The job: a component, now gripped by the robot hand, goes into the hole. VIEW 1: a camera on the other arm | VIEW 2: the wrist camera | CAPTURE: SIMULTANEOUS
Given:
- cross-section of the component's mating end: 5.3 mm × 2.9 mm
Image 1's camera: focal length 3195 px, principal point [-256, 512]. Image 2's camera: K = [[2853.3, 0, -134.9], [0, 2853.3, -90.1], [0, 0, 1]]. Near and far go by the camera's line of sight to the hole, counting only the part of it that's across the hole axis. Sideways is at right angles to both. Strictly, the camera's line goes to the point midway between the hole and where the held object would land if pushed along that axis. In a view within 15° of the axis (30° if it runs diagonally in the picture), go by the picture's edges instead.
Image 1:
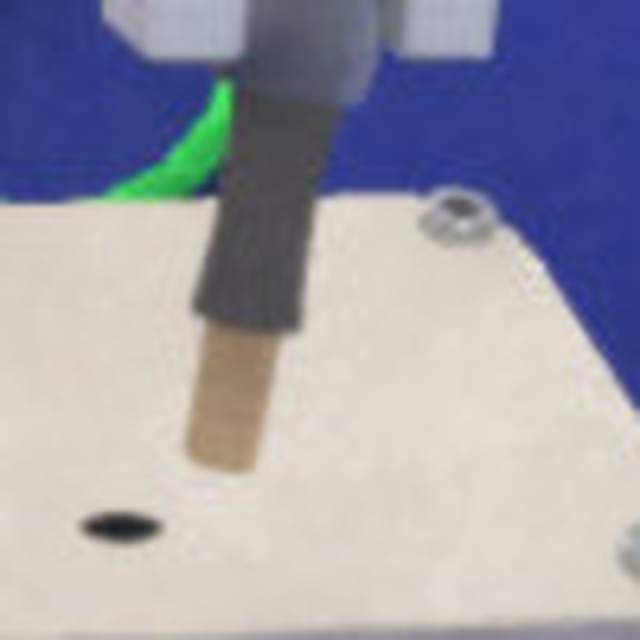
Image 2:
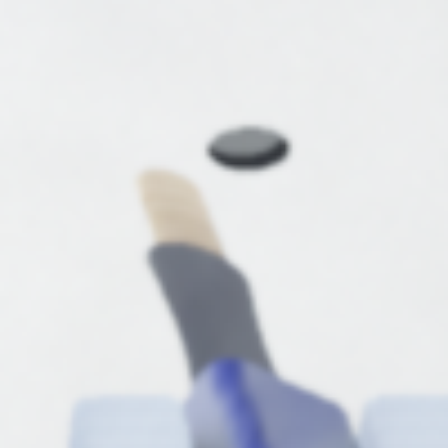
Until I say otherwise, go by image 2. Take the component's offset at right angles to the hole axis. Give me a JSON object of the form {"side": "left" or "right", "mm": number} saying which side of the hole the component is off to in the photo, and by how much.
{"side": "left", "mm": 6}
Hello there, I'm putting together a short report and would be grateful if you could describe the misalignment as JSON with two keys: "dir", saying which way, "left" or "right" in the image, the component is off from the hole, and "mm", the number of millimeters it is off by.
{"dir": "left", "mm": 6}
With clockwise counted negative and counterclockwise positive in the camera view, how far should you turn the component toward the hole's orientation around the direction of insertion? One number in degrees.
+26°
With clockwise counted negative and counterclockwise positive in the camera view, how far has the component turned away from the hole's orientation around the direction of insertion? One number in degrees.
-26°
